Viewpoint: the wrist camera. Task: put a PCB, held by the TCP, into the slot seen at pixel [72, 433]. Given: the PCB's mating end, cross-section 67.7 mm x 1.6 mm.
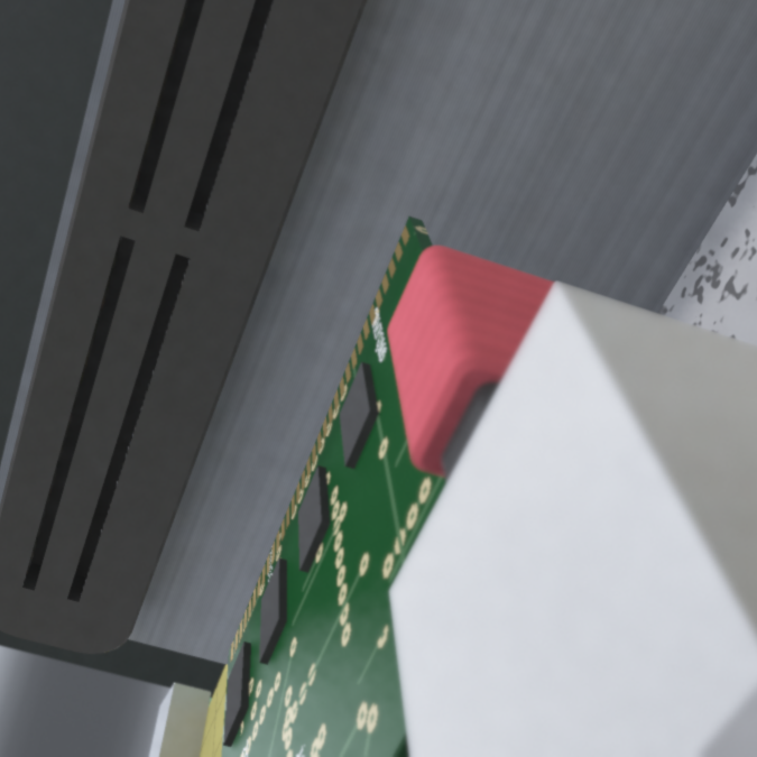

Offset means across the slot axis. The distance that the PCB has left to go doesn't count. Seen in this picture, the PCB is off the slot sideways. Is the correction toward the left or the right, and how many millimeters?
Toward the left, 33.3 mm
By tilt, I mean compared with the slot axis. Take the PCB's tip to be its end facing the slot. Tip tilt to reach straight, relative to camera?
3.6° toward the camera.
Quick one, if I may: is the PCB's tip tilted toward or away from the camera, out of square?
Away
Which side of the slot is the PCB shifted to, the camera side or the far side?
The camera side, 18.5 mm.
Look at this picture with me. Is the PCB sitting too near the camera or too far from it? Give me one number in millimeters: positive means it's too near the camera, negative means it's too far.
+18.5 mm
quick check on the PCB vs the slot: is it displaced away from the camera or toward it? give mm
toward the camera, 18.5 mm
